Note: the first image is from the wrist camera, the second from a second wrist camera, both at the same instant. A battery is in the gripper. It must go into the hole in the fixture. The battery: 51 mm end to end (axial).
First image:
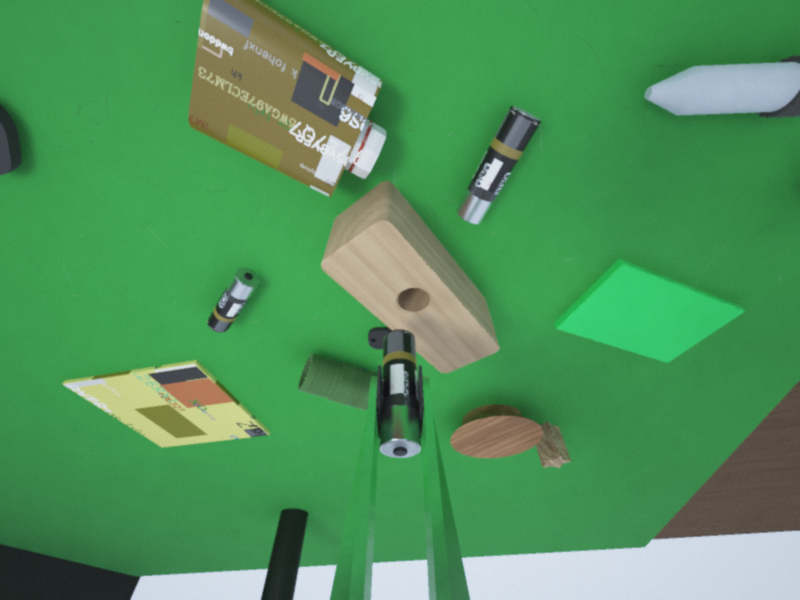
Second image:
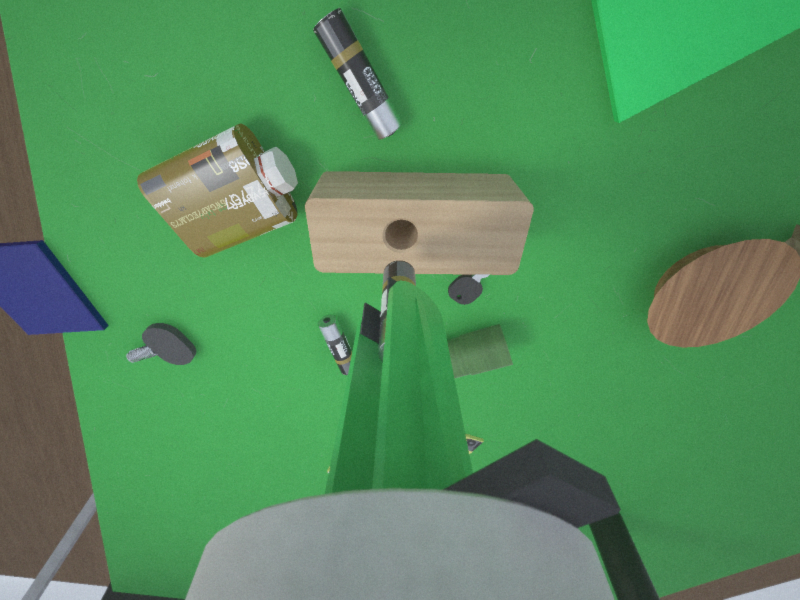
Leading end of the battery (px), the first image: (399, 339)
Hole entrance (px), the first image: (413, 301)
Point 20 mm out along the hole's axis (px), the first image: (415, 332)
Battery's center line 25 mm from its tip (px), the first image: (399, 386)
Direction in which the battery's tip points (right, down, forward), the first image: [-0.01, -0.67, 0.74]
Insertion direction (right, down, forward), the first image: [0.00, -0.67, 0.74]
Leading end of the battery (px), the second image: (399, 273)
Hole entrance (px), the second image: (401, 236)
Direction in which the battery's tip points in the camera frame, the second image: [0.00, -0.60, 0.80]
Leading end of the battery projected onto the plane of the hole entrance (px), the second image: (399, 251)
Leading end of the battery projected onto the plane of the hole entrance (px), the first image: (399, 308)
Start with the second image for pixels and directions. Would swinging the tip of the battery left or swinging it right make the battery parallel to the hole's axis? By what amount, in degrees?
0°
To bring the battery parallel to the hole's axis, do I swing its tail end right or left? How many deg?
0°
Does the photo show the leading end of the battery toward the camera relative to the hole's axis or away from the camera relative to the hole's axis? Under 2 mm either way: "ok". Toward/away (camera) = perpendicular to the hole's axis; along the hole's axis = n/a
Away
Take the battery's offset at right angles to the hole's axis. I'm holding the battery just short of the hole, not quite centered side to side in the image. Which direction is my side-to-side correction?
Rightward.
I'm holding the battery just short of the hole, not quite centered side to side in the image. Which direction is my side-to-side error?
Leftward.
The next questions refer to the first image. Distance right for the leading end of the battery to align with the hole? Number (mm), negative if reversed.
+7.1
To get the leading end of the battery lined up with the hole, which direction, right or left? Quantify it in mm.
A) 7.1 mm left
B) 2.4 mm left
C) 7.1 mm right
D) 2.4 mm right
C
